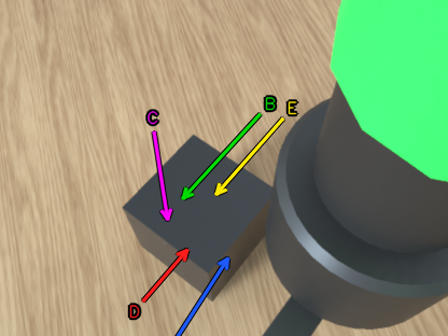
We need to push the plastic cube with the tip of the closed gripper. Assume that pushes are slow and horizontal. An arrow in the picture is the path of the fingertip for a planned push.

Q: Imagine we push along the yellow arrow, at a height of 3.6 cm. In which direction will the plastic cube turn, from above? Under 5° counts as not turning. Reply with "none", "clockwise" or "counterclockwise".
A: none
